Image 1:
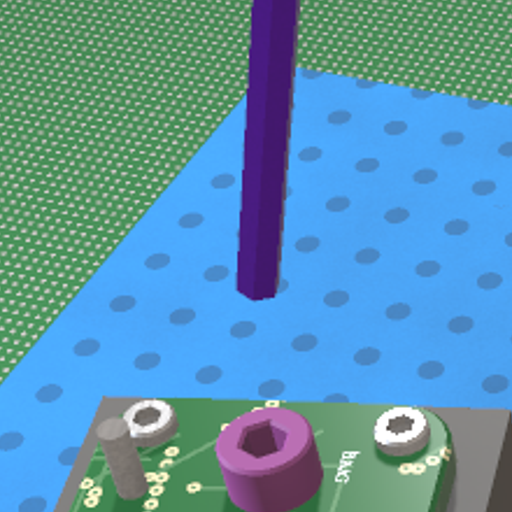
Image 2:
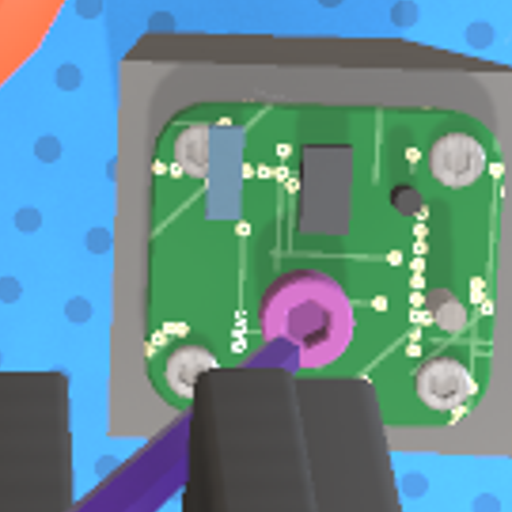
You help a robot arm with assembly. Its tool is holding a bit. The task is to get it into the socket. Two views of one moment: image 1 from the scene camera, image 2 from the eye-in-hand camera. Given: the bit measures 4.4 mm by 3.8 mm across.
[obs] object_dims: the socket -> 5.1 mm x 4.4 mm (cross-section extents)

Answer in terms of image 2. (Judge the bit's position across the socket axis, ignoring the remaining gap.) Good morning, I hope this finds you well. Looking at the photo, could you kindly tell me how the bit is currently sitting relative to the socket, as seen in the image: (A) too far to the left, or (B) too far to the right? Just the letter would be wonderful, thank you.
A
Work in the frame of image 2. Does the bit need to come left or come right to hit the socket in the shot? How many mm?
Right, 4.0 mm
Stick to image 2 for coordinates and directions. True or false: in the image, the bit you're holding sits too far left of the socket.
True
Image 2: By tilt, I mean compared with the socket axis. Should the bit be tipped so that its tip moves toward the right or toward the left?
Its tip should move toward the left.
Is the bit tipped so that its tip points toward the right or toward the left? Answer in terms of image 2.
Its tip points toward the right.
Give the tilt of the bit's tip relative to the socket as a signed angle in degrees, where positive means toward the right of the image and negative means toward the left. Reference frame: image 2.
+15°
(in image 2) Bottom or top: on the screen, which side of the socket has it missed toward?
top
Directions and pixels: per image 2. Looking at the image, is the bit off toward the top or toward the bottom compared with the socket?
It's off toward the top of the image.
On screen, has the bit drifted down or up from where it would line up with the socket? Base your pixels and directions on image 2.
Up
